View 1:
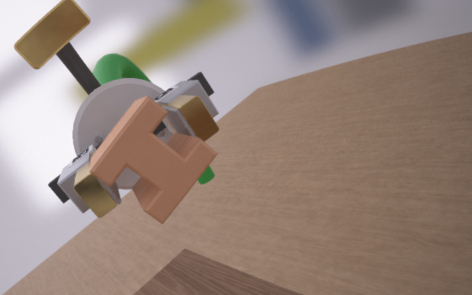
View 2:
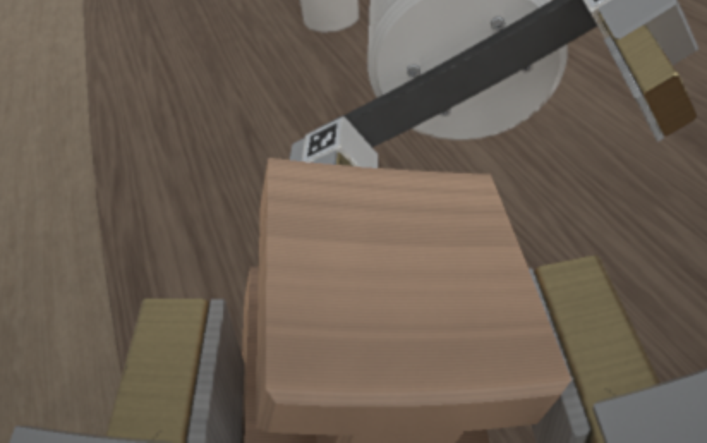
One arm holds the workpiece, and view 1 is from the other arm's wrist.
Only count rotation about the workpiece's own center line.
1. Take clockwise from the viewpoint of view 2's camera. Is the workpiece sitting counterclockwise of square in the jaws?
no
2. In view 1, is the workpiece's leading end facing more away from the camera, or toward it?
toward
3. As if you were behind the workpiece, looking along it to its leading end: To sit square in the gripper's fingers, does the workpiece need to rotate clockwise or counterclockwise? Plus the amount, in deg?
counterclockwise, 16°
